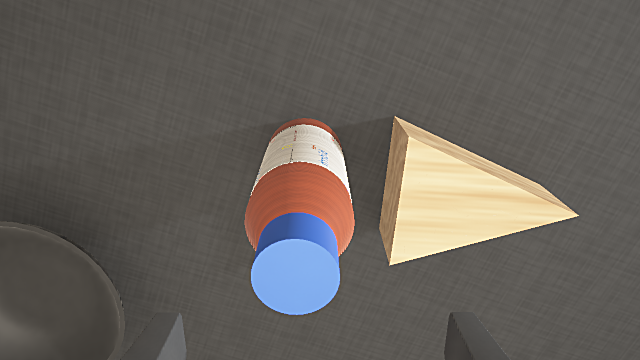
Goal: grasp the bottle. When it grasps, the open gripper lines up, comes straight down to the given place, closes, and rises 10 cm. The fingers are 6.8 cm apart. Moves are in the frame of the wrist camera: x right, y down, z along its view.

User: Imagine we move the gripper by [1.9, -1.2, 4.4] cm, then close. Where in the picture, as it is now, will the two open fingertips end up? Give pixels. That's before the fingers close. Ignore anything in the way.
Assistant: [273, 257] and [463, 257]

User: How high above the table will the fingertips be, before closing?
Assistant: 10.5 cm

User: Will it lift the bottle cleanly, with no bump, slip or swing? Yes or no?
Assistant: No

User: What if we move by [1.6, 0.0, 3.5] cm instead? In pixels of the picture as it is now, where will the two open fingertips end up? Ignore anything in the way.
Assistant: [262, 298] and [463, 297]
